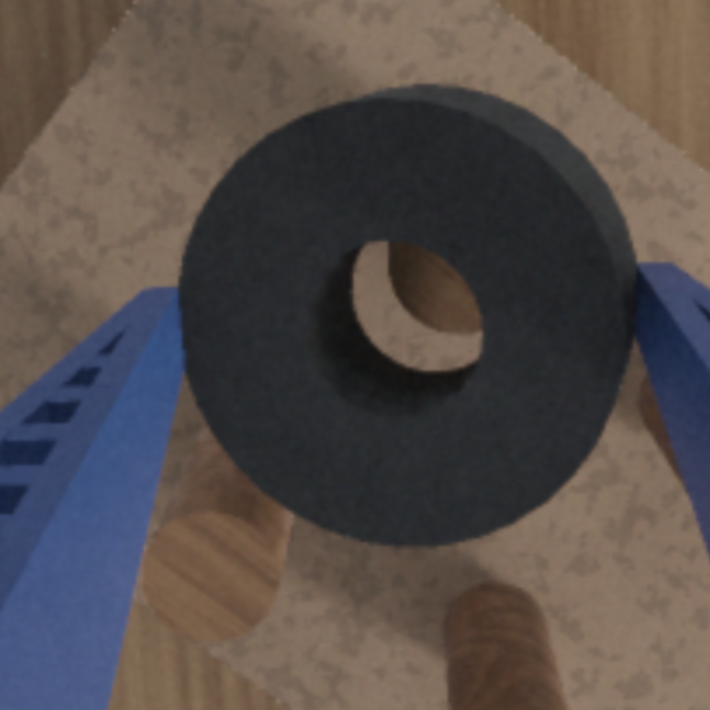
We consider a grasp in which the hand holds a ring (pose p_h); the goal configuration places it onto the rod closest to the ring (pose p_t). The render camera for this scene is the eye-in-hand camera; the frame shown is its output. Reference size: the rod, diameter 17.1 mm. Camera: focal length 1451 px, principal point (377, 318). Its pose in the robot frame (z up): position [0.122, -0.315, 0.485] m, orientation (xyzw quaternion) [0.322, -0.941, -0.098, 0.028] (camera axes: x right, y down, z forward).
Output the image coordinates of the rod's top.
(460, 263)
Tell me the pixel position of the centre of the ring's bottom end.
(430, 292)
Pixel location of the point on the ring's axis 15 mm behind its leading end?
(400, 323)
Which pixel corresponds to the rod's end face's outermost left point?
(387, 263)
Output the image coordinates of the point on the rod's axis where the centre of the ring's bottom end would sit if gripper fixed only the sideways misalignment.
(462, 273)
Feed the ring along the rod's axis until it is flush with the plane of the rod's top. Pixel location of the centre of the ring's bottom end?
(429, 281)
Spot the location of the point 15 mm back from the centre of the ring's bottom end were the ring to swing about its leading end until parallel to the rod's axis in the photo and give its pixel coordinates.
(434, 319)
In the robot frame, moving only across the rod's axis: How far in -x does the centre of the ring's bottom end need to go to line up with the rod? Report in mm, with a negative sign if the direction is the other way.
1.5
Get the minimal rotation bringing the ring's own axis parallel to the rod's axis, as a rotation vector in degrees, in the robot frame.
[10, -10, 0]
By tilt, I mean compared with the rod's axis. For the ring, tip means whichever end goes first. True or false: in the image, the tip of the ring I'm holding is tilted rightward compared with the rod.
True
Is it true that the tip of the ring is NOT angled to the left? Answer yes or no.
yes
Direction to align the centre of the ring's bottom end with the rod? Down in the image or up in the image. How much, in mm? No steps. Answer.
up, 2.2 mm
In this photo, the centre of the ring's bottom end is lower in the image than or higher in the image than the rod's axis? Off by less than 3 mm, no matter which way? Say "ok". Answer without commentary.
ok
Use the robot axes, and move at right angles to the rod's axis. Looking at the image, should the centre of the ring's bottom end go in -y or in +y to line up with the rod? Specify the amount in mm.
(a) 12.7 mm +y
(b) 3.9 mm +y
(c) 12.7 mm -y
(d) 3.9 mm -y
d
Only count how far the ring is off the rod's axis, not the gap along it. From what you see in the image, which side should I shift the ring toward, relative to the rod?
The right
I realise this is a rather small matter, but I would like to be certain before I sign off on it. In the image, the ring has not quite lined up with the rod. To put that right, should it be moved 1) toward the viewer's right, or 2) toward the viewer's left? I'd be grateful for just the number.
1
